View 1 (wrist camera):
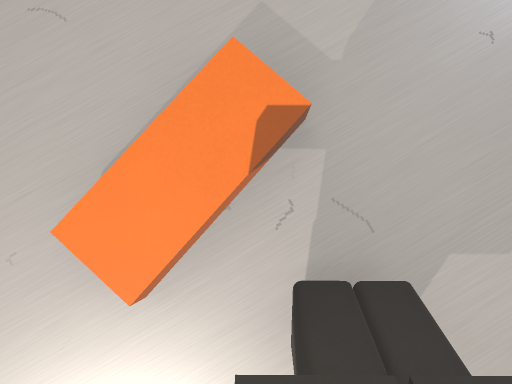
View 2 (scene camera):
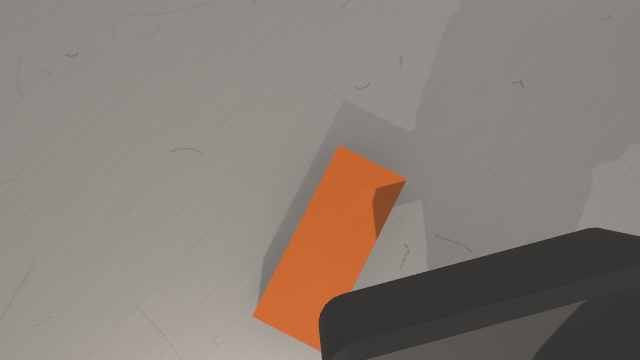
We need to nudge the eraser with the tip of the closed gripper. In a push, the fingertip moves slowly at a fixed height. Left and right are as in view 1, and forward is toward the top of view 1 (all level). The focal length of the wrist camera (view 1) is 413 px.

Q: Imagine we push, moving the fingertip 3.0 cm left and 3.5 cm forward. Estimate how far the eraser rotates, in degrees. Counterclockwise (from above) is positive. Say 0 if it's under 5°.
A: 23

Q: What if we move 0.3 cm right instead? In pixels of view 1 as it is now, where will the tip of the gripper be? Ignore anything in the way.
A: (363, 312)
